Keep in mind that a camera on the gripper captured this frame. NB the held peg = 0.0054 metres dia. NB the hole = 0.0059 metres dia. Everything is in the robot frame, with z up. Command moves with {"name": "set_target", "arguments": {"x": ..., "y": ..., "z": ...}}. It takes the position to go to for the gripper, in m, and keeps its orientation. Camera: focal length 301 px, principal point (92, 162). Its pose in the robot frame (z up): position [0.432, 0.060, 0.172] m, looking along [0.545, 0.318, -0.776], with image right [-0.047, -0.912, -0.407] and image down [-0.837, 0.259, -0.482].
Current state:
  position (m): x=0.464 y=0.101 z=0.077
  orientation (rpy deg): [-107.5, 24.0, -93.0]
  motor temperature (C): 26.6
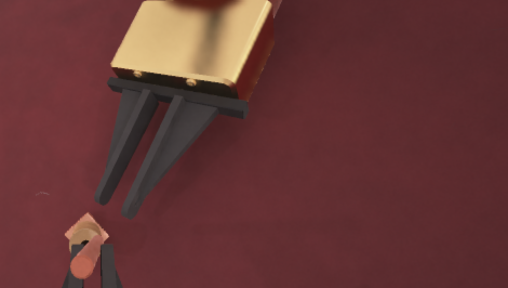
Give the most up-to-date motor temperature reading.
26.6 C

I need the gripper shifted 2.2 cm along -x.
{"name": "set_target", "arguments": {"x": 0.442, "y": 0.101, "z": 0.077}}

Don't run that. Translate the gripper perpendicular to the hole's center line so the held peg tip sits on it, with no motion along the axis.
{"name": "set_target", "arguments": {"x": 0.458, "y": 0.108, "z": 0.076}}
